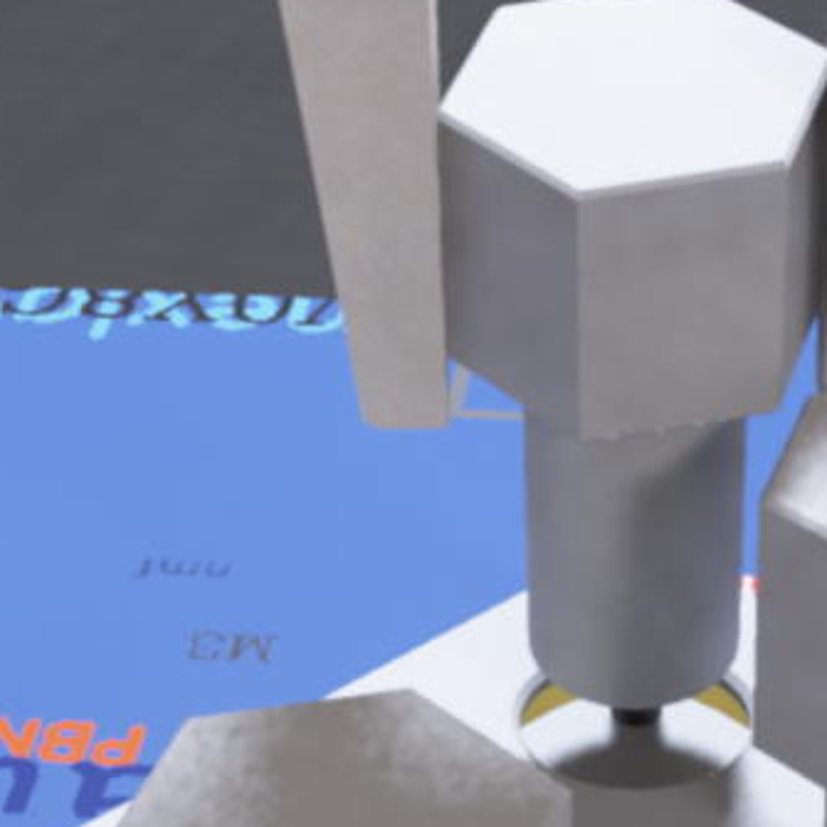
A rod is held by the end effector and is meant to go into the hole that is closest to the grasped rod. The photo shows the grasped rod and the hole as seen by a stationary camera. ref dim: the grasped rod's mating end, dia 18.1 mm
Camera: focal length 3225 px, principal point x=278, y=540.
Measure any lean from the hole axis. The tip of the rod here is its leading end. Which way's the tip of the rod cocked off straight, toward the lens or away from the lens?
Away
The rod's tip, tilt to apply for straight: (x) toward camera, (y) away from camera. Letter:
x
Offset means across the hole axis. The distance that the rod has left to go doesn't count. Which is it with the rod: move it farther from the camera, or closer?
Move it closer to the camera, 1 mm.
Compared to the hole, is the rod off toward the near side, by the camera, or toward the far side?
Toward the far side, 1 mm.
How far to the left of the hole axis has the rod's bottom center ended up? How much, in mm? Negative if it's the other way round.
0
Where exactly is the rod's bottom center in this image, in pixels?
x=633, y=636
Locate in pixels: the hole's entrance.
x=634, y=714
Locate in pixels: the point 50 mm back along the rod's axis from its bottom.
x=636, y=146
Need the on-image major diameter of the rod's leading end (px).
211 px
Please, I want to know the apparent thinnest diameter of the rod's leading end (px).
141 px
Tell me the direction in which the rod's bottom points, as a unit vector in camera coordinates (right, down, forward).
[0.07, 0.76, 0.65]
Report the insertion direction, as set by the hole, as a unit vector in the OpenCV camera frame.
[0.06, 0.84, 0.55]
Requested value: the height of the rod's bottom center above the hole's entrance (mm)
8 mm
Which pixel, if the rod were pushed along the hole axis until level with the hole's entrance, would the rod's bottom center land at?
x=633, y=708
